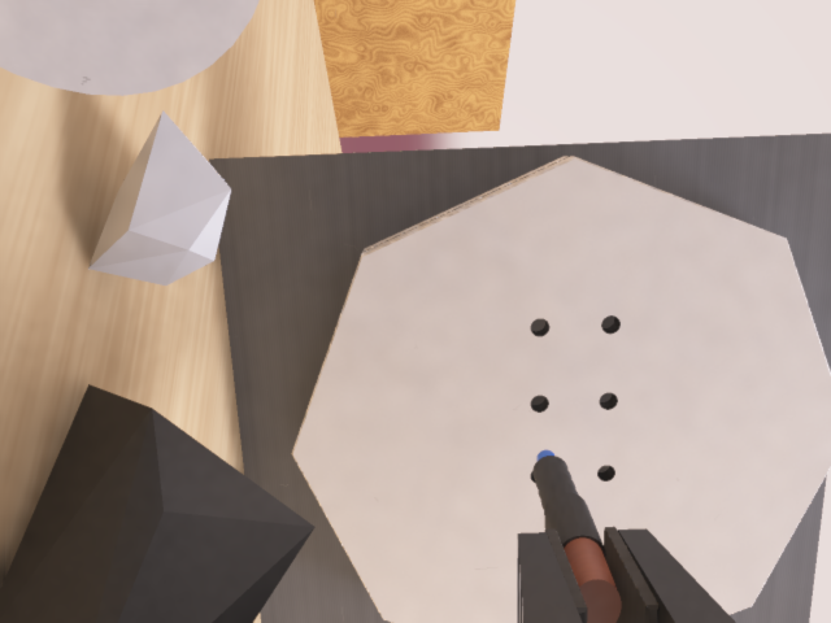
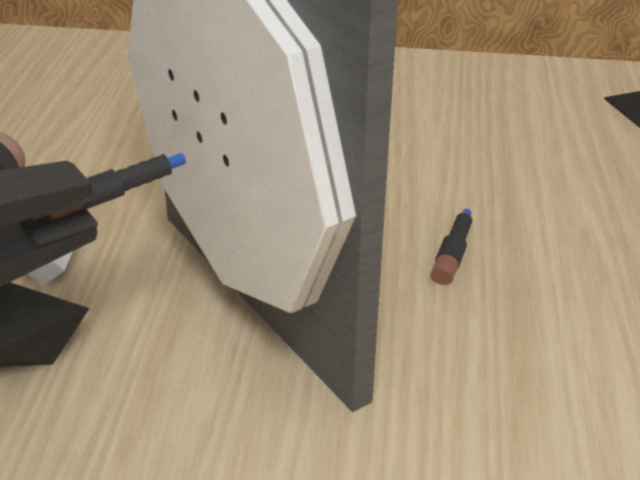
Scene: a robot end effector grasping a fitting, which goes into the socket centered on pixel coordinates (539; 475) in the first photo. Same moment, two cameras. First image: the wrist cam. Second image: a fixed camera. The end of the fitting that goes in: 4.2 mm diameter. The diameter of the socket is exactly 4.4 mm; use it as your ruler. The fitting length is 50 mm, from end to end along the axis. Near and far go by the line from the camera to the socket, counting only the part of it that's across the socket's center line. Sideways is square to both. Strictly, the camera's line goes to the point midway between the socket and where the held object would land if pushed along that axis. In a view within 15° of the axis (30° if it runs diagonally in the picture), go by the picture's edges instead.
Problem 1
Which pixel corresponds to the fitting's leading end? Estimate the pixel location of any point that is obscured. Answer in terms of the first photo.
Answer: (545, 458)
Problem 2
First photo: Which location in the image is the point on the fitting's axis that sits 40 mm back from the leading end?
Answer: (583, 568)
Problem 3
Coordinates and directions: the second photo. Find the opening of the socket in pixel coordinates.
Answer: (226, 160)
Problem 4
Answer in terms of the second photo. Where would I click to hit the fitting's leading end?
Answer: (183, 158)
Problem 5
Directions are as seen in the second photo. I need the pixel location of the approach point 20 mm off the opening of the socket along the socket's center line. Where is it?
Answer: (173, 178)
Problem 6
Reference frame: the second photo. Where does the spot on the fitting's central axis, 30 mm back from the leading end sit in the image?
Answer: (102, 187)
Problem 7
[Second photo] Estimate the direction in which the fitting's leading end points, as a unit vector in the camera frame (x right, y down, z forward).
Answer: [0.82, -0.36, 0.44]
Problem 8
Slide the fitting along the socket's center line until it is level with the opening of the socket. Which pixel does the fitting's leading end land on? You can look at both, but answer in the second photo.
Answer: (211, 149)
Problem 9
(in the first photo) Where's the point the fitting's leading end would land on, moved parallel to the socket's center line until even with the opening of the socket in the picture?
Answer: (537, 437)
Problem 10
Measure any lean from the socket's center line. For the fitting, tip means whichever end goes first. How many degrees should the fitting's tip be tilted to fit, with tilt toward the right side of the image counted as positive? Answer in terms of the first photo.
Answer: -2°
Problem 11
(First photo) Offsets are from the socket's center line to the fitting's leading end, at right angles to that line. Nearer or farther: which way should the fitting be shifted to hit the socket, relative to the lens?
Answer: Farther
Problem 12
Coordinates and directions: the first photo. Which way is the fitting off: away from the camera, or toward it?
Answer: toward
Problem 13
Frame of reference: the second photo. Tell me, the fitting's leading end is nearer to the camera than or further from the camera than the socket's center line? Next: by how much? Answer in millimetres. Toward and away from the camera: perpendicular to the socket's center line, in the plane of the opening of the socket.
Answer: Further, 9 mm
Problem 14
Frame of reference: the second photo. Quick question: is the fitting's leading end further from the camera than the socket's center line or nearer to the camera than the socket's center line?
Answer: Further
